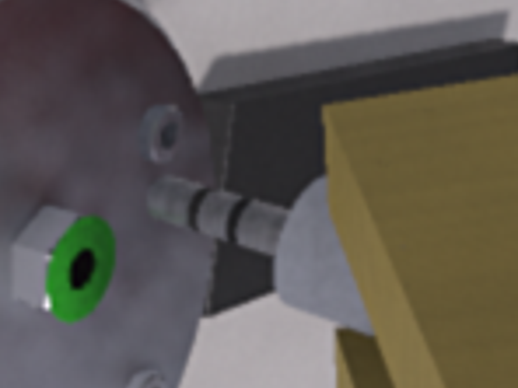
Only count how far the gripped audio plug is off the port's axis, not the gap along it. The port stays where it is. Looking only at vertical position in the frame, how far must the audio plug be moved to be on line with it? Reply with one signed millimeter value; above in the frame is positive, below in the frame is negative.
-7.5 mm
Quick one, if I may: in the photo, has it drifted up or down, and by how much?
Up, 7.5 mm
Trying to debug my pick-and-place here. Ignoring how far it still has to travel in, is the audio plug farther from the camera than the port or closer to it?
Closer
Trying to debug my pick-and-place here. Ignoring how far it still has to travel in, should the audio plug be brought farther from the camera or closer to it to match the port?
Farther
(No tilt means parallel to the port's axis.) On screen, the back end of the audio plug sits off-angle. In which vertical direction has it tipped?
Down
